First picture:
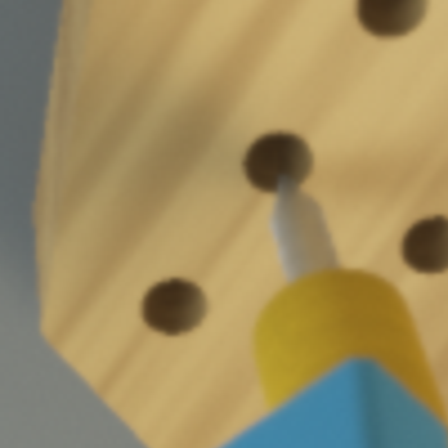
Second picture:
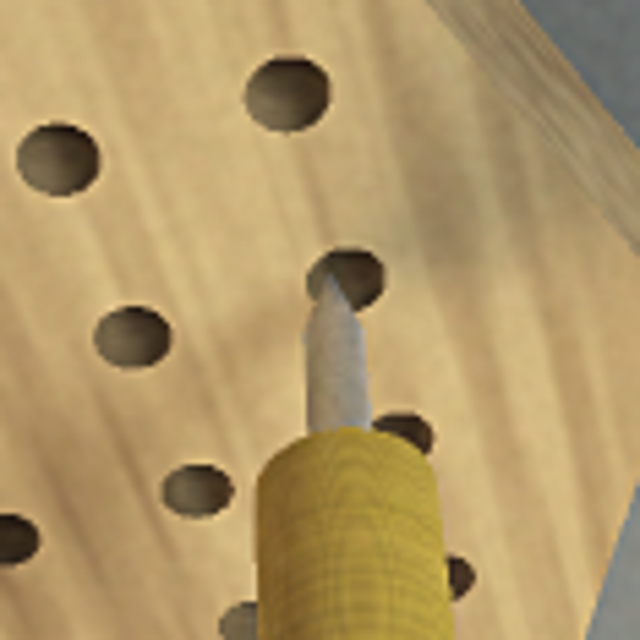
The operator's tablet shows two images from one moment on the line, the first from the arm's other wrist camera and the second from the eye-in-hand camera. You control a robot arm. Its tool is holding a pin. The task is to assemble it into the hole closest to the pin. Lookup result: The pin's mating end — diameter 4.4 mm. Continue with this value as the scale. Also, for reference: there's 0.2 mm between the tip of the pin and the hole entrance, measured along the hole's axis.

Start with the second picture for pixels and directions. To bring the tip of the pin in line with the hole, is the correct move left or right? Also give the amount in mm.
Right, 1.2 mm
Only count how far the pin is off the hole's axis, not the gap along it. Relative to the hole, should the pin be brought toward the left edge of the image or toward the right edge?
It should be brought toward the right edge.
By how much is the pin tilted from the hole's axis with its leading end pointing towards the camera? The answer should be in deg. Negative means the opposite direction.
0
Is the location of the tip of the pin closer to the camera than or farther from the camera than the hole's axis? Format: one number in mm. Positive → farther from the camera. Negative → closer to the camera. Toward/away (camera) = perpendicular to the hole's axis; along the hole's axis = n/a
-0.6
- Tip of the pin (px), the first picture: (284, 177)
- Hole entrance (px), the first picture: (278, 162)
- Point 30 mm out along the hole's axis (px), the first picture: (333, 374)
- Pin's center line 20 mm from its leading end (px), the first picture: (326, 315)
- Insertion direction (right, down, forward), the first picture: [-0.13, -0.62, 0.77]
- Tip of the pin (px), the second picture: (328, 278)
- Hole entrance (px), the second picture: (346, 281)
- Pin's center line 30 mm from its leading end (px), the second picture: (351, 579)
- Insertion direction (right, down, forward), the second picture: [-0.05, -0.76, 0.65]
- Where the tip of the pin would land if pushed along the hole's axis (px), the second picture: (328, 276)
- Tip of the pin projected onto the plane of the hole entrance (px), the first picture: (284, 176)
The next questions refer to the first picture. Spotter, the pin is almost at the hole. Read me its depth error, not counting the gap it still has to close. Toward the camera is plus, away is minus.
-1.4 mm
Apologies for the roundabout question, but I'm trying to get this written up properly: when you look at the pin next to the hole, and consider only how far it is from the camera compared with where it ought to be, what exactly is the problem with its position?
It's too far from the camera
